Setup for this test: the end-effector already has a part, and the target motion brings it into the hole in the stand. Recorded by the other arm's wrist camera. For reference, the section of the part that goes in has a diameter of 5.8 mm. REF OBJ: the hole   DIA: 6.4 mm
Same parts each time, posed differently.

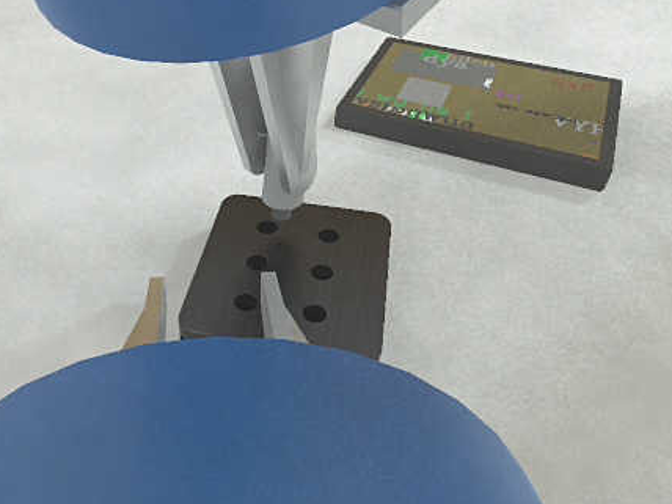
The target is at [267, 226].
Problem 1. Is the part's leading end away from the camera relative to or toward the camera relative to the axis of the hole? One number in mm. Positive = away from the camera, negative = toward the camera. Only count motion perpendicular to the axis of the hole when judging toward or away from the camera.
-2
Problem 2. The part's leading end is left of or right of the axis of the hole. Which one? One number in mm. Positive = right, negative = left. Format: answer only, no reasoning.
4
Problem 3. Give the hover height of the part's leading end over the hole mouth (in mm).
6 mm

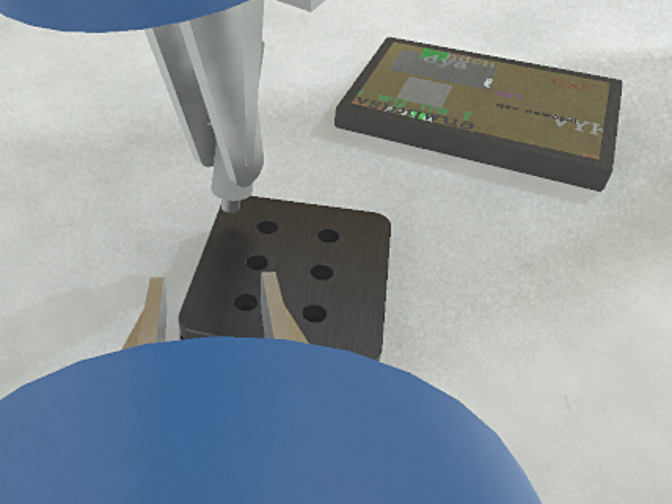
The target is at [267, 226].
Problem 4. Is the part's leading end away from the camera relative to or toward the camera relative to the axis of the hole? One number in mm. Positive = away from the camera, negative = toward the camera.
2
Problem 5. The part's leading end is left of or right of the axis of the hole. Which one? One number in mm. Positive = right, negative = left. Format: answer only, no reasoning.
-11
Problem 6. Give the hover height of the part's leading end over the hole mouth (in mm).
6 mm

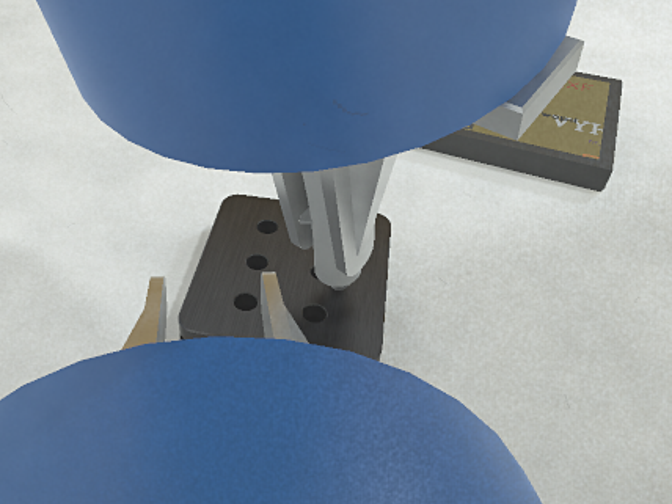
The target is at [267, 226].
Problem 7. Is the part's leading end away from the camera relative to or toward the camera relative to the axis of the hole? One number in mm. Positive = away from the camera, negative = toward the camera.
-23
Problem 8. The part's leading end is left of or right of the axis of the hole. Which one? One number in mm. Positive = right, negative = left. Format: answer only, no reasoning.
22
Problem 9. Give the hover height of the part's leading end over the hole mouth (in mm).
2 mm

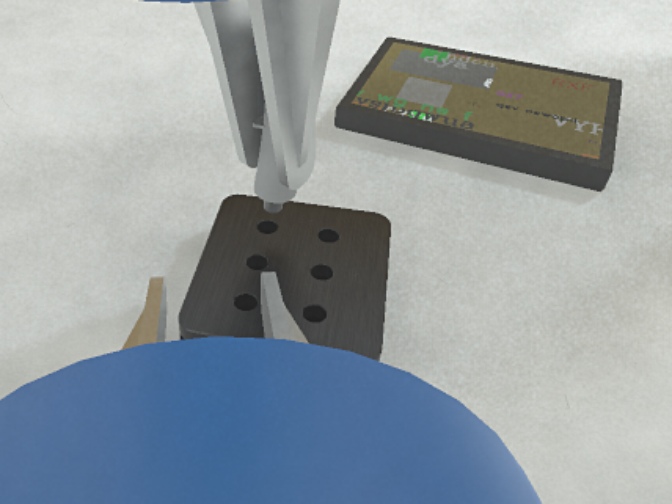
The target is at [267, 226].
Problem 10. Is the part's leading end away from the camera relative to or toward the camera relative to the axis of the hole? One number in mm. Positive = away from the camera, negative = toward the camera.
-3
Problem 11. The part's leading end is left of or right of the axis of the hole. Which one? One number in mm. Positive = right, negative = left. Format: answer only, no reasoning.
1
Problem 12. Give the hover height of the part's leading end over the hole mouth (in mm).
10 mm
